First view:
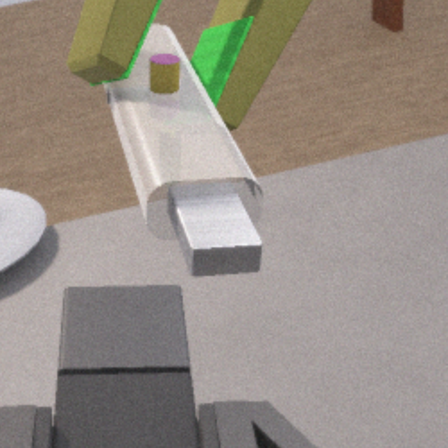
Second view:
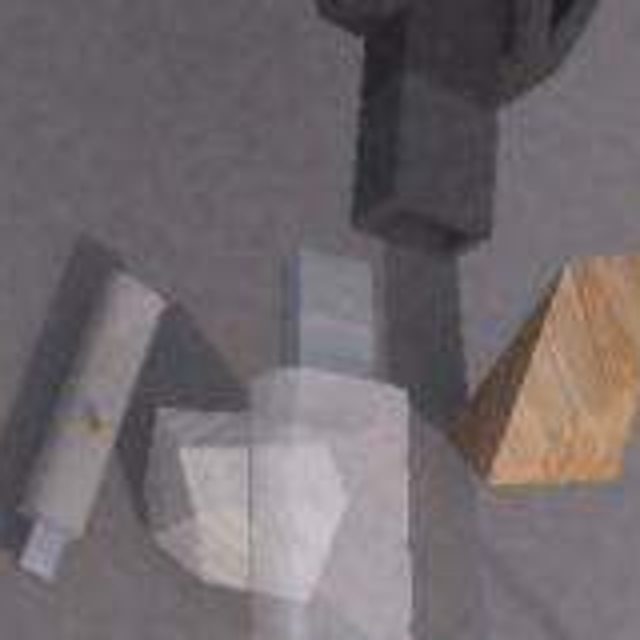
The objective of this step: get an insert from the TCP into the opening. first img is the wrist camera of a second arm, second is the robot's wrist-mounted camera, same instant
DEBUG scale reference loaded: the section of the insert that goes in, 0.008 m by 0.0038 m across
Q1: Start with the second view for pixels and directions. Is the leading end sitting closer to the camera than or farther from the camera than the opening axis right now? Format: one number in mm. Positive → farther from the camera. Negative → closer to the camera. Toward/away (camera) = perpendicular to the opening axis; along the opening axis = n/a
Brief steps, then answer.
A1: The second view: leading end at [325, 263], opening at [421, 231]
The first view: leading end at [226, 260], opening at [123, 317]
Let g be the gap along the axis, d the offset away from the second view's camera, and s the offset to the right in the second view
s ≈ -8.6 mm
In the second view it looks 3.1 mm out along the axis: 0.87 g + 0.48 d + 0.02 s = 3.1
In the first view it looks 5.9 mm out along the axis: 0.59 g - 0.67 d + 0.45 s = 5.9
Solving: g = 7.9 mm, d = -7.6 mm
Answer: -7.6

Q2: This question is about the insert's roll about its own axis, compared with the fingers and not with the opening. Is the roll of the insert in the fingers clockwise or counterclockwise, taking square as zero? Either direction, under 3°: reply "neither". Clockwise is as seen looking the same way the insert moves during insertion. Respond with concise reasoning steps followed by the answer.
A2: Across its leading end, its midline runs from [287, 254] to [361, 272]
Square in the fingers, that would run from [280, 264] to [369, 263]
So it's rolled about 31° clockwise
Answer: clockwise

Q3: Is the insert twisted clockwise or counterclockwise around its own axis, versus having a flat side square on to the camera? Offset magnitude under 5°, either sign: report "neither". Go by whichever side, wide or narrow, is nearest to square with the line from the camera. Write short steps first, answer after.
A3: Across its leading end, its midline runs from [287, 254] to [361, 272]
Square to the camera, that would run from [281, 264] to [369, 262]
So it's rolled about 34° clockwise
Answer: clockwise

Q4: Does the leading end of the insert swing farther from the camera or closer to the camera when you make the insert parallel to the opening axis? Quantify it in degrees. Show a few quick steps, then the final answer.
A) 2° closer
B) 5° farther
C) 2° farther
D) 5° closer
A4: If it were straight, the insert would be seen about 62° from end-on
It's seen about 67° from end-on
Its back end leans 67 - 62 = 5° farther from the camera, so its leading end points closer to the camera
Answer: B

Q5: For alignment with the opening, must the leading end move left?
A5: no

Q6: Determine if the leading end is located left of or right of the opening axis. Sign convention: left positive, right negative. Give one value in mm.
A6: 8.6

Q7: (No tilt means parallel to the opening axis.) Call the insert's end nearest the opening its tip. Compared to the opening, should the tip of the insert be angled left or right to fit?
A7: Right.

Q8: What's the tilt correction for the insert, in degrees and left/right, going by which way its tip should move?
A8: 5° right
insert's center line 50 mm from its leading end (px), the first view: [154, 93]
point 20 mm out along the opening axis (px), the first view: [121, 219]
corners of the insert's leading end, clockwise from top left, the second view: [276, 262], [299, 246], [373, 265], [349, 279]
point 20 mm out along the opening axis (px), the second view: [408, 427]
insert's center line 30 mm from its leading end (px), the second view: [330, 591]
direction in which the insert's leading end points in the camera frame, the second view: [-0.01, -0.99, 0.16]
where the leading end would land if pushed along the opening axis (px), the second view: [331, 183]
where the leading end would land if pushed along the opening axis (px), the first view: [235, 302]
